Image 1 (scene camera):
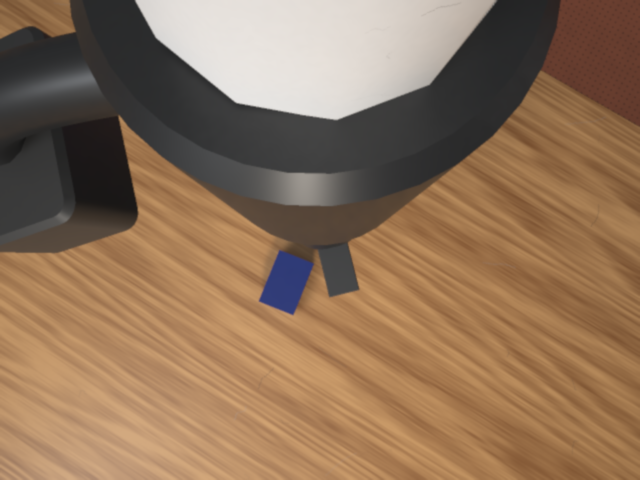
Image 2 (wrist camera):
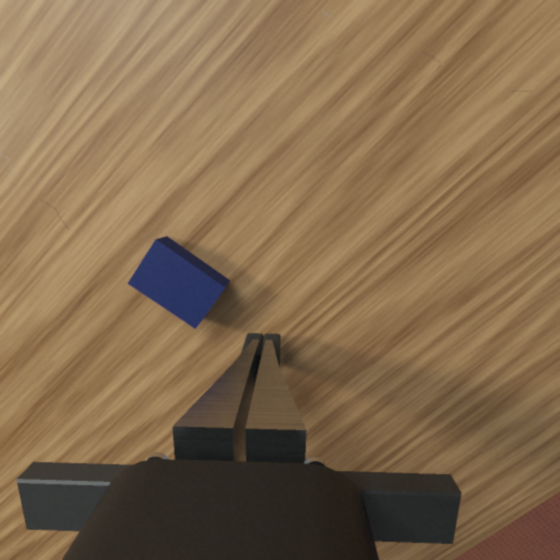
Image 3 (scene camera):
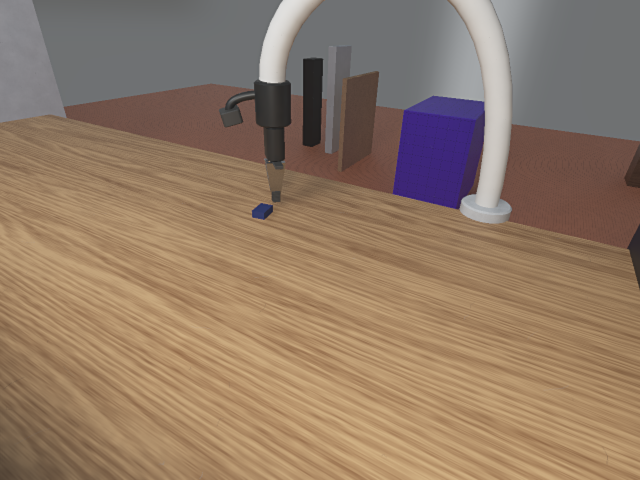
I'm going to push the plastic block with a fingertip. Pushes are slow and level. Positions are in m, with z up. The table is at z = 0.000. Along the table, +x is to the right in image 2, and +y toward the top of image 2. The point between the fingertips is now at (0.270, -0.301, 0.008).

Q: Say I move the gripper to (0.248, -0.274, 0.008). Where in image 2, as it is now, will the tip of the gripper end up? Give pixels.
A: (215, 291)

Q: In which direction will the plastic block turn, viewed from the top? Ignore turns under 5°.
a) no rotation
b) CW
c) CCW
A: c
